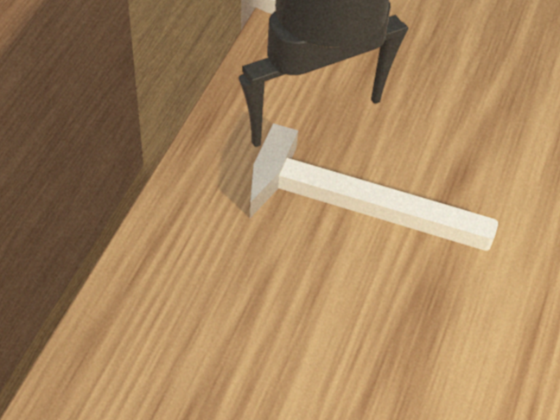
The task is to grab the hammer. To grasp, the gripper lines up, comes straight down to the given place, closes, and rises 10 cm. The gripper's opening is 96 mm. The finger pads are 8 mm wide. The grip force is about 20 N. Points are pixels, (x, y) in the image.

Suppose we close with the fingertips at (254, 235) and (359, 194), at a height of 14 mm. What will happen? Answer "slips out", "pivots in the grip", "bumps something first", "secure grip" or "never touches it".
bumps something first
